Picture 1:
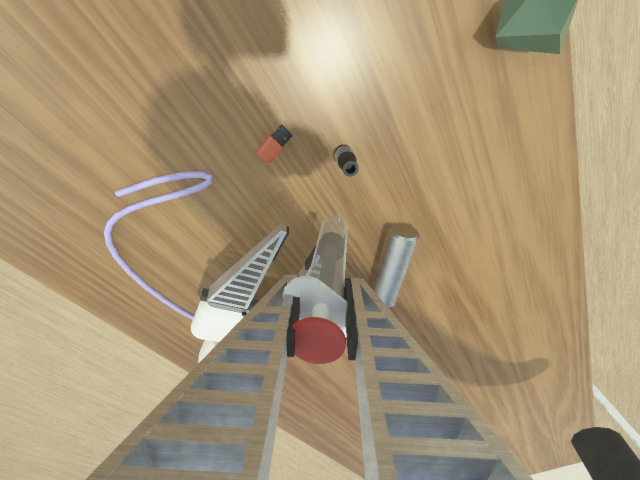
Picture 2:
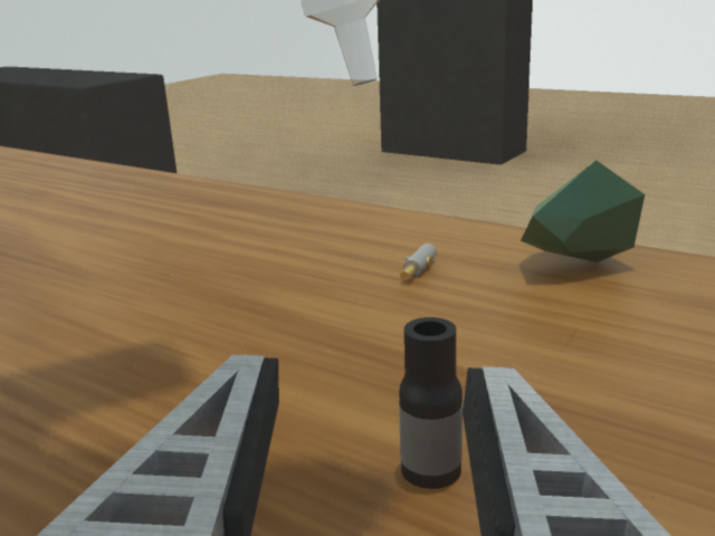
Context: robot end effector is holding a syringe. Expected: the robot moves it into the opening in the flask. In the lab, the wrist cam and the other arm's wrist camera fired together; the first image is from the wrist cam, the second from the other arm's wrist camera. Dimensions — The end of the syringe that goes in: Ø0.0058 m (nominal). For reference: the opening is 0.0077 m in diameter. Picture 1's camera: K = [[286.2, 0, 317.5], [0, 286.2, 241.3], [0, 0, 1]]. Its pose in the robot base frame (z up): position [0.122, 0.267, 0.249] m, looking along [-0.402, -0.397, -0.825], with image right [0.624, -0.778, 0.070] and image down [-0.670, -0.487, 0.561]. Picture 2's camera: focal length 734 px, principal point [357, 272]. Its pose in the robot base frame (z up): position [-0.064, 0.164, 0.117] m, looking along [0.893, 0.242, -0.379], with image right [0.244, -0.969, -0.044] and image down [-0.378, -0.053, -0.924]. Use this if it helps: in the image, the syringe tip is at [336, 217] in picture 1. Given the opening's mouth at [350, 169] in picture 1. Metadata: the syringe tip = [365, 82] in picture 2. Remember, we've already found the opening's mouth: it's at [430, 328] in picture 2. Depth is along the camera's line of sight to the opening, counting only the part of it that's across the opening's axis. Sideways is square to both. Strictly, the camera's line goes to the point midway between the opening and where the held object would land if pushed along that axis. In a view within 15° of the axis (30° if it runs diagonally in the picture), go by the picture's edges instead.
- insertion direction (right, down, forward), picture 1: [-0.07, -0.56, 0.83]

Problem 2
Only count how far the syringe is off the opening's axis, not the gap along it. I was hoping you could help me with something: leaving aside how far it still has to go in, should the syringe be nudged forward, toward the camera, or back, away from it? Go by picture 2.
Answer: back

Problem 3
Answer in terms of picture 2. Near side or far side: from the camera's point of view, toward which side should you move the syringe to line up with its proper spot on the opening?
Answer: Far side
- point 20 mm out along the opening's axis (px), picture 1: [355, 178]

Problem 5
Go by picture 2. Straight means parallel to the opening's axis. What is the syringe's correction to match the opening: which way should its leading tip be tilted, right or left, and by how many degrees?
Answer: Left, 13 degrees

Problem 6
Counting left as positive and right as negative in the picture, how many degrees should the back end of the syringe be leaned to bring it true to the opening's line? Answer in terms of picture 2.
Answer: -13°
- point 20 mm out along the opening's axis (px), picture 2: [429, 247]

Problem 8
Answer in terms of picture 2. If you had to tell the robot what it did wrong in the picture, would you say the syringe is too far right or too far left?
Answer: I'd say it's too far left.

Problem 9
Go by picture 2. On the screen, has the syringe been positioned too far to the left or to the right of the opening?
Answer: It has been positioned too far to the left.
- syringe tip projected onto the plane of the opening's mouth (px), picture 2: [376, 363]
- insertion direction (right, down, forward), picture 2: [0.04, 0.92, 0.38]
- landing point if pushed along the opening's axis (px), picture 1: [326, 180]
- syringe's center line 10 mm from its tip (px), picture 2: [350, 26]
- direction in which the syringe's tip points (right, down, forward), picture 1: [0.12, -0.45, 0.89]
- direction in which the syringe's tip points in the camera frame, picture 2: [0.26, 0.91, 0.33]

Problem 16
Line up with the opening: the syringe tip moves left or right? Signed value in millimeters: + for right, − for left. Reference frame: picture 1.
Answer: 20.1

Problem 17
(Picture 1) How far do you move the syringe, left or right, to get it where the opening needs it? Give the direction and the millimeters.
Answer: 20.1 mm right
